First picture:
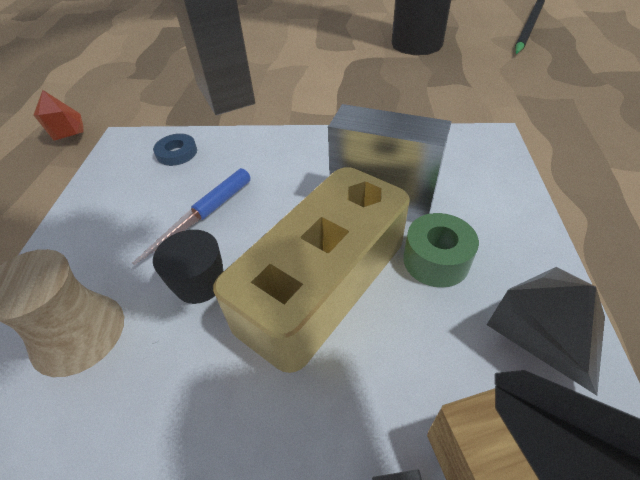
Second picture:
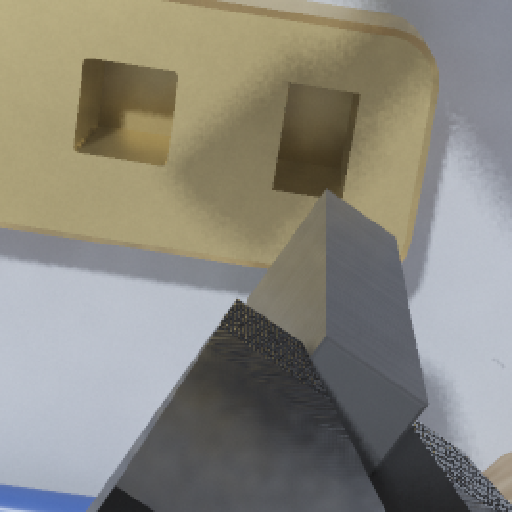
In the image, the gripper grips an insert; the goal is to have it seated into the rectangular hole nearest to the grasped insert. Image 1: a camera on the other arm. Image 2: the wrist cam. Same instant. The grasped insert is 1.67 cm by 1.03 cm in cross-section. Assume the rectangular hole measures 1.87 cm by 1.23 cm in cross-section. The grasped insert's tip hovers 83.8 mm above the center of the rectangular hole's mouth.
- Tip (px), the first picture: (225, 95)
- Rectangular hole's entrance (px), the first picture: (276, 283)
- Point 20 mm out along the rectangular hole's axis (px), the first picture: (270, 252)
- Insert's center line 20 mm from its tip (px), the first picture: (205, 10)
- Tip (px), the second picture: (321, 267)
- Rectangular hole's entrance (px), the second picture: (315, 142)
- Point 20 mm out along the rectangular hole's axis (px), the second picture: (315, 161)
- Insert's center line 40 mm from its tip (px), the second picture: (319, 361)
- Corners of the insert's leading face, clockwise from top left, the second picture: (326, 187), (395, 236), (316, 344), (247, 297)
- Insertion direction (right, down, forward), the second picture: [0.04, -0.29, 0.96]
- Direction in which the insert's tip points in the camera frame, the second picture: [0.04, -0.29, 0.96]
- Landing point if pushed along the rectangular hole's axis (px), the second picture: (322, 154)
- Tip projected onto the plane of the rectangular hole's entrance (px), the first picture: (271, 283)
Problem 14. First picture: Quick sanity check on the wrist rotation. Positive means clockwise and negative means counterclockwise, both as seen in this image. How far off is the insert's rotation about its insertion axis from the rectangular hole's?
26°
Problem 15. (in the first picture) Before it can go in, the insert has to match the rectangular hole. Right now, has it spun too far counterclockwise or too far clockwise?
clockwise
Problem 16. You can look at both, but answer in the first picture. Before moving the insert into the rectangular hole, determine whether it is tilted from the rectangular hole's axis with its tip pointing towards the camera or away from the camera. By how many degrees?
0 degrees
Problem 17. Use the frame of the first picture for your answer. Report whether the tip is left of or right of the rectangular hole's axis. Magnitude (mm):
Left, 2 mm
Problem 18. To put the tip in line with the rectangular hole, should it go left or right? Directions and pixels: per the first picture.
Right
